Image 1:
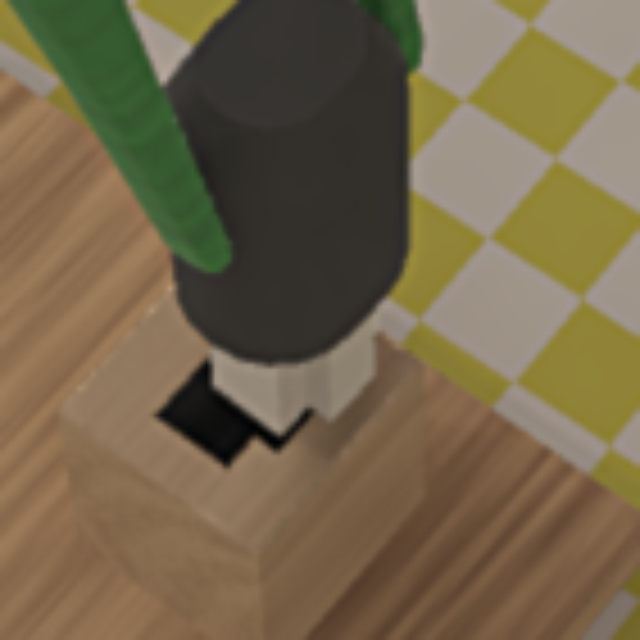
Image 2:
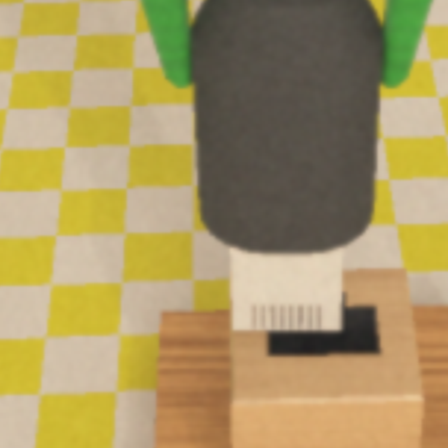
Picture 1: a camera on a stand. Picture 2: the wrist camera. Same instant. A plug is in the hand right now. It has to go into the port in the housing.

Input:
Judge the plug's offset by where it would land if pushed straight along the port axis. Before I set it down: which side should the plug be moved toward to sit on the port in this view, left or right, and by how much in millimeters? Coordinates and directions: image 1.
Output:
Left, 4.4 millimeters
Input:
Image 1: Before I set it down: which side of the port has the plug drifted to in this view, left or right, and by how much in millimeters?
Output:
Right, 4.4 millimeters
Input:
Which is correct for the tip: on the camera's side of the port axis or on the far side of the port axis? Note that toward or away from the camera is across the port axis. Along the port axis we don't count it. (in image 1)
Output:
far side
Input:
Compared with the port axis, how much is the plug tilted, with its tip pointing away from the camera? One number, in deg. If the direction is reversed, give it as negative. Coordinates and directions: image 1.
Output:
0
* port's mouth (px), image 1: (241, 385)
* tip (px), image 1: (297, 359)
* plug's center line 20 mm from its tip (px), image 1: (290, 228)
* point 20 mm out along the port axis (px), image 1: (231, 256)
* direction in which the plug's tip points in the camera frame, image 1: [0.00, 0.57, 0.82]
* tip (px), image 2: (286, 308)
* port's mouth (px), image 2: (322, 330)
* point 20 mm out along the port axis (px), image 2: (325, 195)
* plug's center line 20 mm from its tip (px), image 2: (286, 172)
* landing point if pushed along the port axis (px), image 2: (286, 315)
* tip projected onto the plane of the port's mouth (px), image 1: (297, 366)
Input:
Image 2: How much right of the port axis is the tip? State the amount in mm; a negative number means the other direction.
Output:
-4.0
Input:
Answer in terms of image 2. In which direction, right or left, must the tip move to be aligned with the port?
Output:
right
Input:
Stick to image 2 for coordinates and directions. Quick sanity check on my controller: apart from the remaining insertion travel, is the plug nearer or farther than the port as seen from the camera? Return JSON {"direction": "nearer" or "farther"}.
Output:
{"direction": "farther"}
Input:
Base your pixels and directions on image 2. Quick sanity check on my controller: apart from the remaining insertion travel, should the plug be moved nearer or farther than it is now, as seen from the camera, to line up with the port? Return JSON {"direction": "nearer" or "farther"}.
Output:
{"direction": "nearer"}
